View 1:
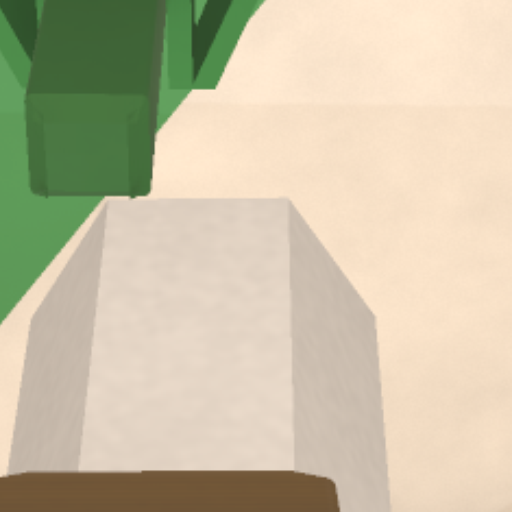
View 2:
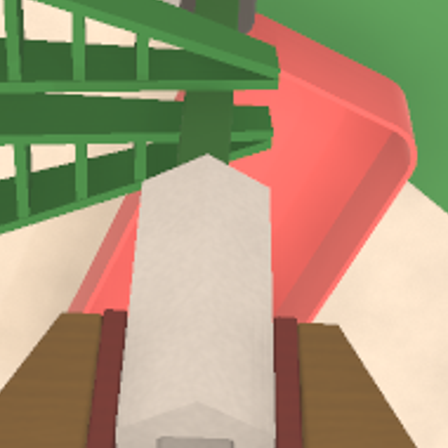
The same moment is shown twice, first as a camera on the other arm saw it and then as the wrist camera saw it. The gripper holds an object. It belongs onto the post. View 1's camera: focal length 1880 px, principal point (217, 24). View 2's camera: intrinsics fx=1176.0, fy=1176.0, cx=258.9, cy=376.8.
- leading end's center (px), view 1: (202, 313)
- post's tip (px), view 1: (86, 157)
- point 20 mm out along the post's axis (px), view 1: (49, 428)
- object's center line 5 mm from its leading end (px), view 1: (200, 388)
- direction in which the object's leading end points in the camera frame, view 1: [0.02, -0.53, 0.85]
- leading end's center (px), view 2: (205, 212)
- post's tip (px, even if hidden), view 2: (200, 196)
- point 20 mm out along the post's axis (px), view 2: (190, 306)
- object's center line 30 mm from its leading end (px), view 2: (196, 409)
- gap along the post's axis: 11.4 mm
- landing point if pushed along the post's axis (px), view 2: (210, 154)
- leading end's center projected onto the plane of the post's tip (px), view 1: (208, 171)

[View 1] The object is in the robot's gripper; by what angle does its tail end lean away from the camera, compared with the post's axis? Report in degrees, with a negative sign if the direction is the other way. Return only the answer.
1

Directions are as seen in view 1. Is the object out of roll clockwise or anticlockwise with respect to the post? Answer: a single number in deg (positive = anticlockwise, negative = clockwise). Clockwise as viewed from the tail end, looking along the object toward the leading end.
1

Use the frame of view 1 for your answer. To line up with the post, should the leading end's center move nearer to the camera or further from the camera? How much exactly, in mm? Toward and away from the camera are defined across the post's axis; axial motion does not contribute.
nearer, 0.2 mm

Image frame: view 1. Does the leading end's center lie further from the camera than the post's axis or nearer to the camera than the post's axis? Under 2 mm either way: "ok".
ok

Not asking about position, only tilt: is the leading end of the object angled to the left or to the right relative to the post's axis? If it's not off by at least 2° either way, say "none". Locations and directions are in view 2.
none

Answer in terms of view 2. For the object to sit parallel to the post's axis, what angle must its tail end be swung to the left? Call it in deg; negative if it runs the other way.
1
